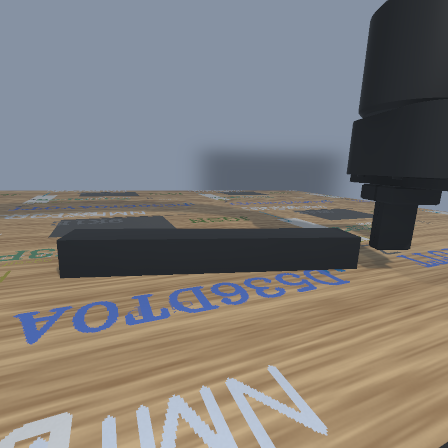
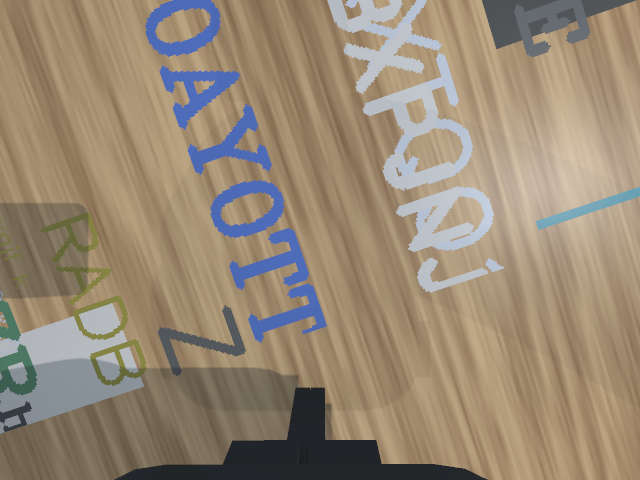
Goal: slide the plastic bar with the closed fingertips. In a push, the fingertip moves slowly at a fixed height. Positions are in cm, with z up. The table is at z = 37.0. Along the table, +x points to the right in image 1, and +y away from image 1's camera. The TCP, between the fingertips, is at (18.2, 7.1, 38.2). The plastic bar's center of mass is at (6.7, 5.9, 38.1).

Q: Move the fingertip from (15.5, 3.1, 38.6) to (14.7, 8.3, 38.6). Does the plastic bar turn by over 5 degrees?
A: Yes.
